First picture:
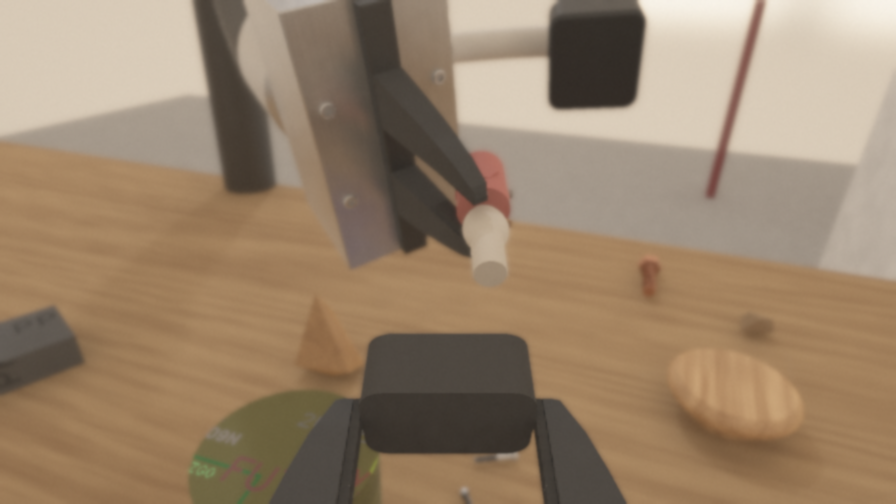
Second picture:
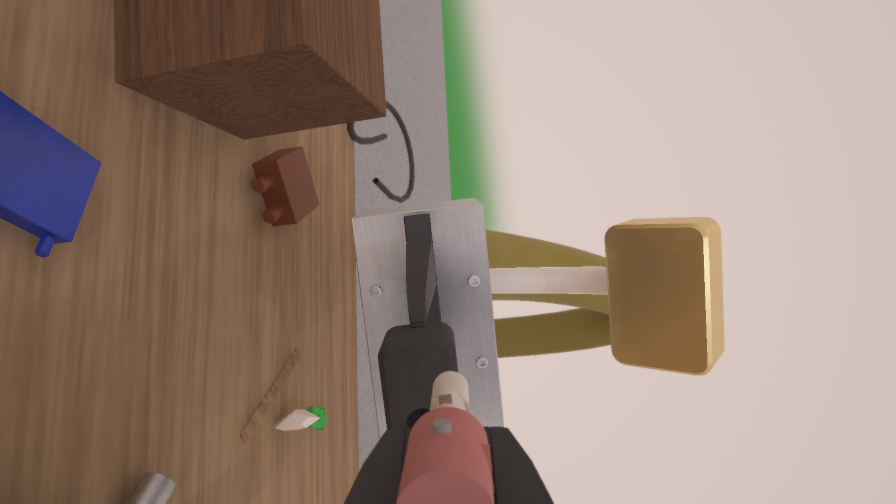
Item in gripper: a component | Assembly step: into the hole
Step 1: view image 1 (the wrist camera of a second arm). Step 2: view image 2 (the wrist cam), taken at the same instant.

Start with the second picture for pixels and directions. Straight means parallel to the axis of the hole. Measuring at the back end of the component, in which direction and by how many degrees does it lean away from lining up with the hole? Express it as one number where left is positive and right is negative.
+2°
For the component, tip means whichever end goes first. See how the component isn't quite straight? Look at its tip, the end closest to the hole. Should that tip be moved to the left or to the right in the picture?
Left
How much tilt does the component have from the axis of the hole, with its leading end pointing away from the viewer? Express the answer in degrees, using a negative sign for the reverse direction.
0
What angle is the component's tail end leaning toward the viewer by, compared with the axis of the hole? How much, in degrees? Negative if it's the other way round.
0
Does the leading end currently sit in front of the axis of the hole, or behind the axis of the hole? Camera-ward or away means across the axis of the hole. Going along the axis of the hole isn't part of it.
In front
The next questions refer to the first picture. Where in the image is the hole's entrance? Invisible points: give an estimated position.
(412, 361)
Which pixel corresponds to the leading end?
(490, 274)
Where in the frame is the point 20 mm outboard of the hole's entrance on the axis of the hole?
(416, 296)
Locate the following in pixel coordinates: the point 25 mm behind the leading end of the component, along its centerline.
(484, 214)
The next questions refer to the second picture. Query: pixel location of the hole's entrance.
(423, 425)
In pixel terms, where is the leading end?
(450, 387)
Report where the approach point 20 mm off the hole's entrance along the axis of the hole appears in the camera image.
(419, 465)
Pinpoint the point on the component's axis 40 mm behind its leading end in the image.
(446, 486)
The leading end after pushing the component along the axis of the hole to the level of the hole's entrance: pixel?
(449, 361)
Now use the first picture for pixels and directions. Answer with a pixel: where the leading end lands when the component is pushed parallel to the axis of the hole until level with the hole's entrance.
(495, 332)
